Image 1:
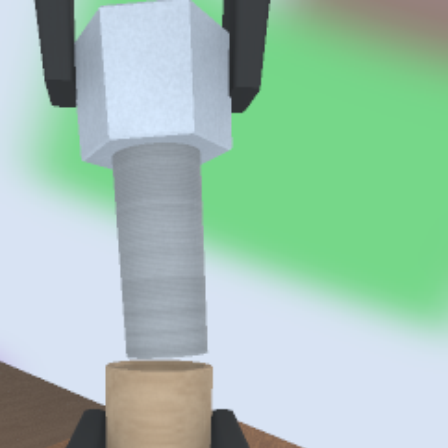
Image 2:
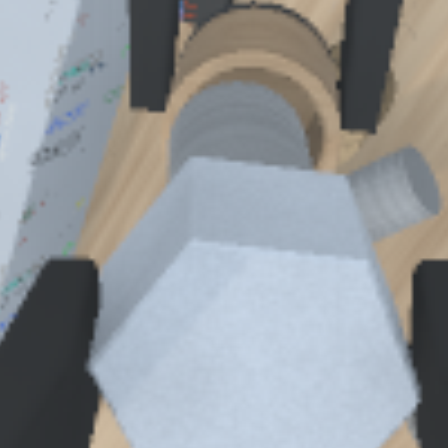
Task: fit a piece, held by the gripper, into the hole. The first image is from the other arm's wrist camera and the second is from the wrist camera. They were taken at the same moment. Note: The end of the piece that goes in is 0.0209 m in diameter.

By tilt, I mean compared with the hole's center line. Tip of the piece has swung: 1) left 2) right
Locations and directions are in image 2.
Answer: 1
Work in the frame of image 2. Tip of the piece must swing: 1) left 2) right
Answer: 2
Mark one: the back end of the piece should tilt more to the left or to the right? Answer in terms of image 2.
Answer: left
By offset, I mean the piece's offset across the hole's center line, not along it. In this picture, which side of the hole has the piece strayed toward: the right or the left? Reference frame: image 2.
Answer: It has strayed toward the left.
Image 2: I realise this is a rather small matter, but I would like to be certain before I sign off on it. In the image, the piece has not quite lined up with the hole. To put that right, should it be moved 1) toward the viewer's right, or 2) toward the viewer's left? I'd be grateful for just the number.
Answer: 1
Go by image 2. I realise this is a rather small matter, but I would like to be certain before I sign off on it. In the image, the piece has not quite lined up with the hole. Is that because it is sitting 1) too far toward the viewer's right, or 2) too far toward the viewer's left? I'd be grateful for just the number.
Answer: 2
